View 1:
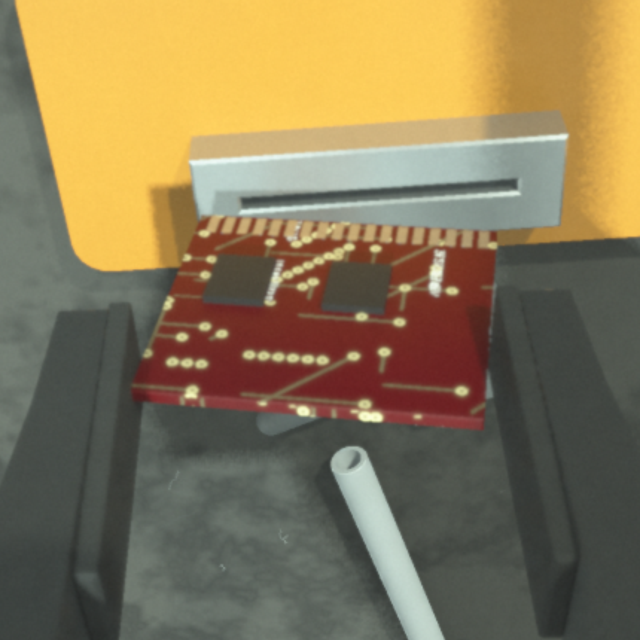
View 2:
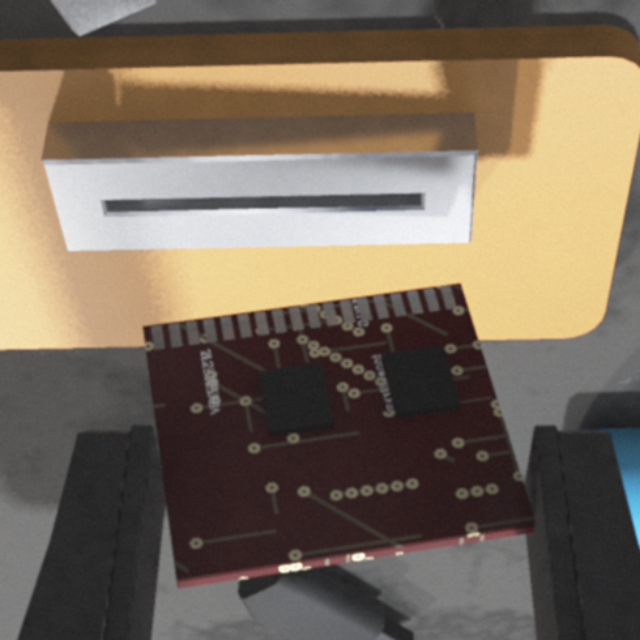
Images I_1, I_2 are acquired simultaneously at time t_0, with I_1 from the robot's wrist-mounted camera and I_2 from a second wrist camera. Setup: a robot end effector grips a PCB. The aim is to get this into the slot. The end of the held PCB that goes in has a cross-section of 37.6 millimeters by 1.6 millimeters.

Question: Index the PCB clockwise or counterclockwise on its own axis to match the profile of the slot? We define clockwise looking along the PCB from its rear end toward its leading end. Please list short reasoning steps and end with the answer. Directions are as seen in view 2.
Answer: Across its leading end, its midline runs from (143, 329) to (459, 285)
Matched to the slot, that would run from (143, 332) to (460, 282)
So it's rolled about 2° clockwise
Answer: counterclockwise

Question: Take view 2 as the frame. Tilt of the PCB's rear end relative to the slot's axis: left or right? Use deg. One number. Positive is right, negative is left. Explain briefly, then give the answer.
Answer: Leading end at (303, 307)
30 mm back along its center line: (350, 519)
If it were straight, that would be at (299, 521)
The difference has a component of 51.4 px right
At about 9.56 px/mm, that's 51.4 / 9.56 = 5.4 mm
Its rear end leans asin(5.4 / 30) = 10° that way, so its leading end points left
Answer: 10

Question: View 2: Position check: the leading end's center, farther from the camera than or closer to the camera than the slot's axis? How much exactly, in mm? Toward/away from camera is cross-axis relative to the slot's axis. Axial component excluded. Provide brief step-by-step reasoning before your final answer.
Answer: View 2: leading end at (303, 307), slot at (263, 205)
View 1: leading end at (346, 227), slot at (378, 195)
Let g be the gap along the axis, d the offset away from view 2's camera, and s the offset to the right in view 2
s ≈ 5.1 mm
In view 2 it looks 11.4 mm out along the axis: 0.69 g + 0.73 d - 0.02 s = 11.4
In view 1 it looks 3.4 mm out along the axis: 0.54 g - 0.83 d - 0.14 s = 3.4
Solving: g = 13.0 mm, d = 3.5 mm
Answer: farther, 3.5 mm

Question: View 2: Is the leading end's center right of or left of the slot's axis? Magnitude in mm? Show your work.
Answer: Leading end at (303, 307), slot at (263, 205)
Gap along the axis ≈ 12.9 mm
Pushed straight in, it lands at (305, 228)
Its miss has a component of 42.5 px right
Scale that way ≈ 8.27 px/mm
Offset = 42.5 / 8.27 = 5.1 mm
Answer: right, 5.1 mm
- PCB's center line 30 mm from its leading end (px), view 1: (309, 381)
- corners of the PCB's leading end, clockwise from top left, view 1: (202, 213), (497, 230), (496, 241), (203, 224)
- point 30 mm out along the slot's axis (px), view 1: (395, 334)
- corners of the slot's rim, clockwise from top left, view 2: (104, 202), (422, 195), (421, 207), (107, 214)
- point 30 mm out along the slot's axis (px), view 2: (254, 401)
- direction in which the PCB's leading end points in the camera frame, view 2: [-0.18, -0.82, 0.54]
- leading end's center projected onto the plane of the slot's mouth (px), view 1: (342, 173)
